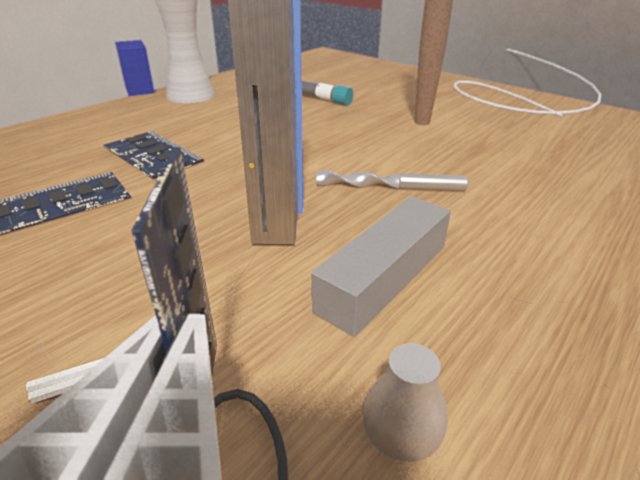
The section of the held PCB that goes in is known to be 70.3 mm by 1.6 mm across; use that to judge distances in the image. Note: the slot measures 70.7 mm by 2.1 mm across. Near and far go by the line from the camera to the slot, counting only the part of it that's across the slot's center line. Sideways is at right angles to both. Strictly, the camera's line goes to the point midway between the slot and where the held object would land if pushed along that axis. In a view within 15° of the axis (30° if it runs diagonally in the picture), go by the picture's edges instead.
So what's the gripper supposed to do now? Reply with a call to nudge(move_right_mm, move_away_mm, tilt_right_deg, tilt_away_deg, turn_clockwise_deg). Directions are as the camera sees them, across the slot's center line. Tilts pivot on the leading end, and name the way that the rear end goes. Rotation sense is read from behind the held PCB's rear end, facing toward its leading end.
nudge(10.4, 5.0, -3, 2, 1)
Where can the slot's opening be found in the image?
(260, 165)
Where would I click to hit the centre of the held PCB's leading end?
(199, 260)
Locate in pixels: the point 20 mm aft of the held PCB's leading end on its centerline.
(186, 307)
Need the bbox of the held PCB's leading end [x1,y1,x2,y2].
[175, 151, 216, 341]
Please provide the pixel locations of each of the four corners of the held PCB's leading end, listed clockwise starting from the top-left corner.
(175, 152), (181, 151), (216, 341), (212, 341)
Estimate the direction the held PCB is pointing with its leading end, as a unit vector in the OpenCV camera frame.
[-0.07, -0.56, 0.83]
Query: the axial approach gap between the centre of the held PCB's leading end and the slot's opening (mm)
79.9 mm
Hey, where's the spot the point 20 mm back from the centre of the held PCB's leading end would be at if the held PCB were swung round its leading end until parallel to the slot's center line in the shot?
(181, 308)
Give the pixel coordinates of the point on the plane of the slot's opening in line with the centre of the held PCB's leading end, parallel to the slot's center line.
(240, 148)
